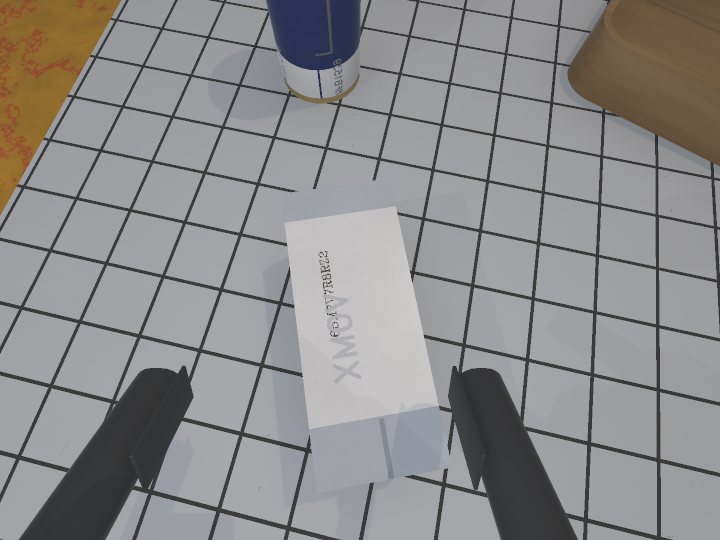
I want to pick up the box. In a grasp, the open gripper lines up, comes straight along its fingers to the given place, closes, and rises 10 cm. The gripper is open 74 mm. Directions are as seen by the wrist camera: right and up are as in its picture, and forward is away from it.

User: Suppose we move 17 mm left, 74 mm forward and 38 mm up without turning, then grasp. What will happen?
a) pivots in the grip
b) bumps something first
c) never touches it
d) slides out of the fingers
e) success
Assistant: b

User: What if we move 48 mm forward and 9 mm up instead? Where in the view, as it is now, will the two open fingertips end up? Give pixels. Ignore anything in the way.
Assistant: [241, 324] and [421, 325]

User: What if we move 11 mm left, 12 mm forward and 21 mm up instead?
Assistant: [172, 304] and [405, 305]
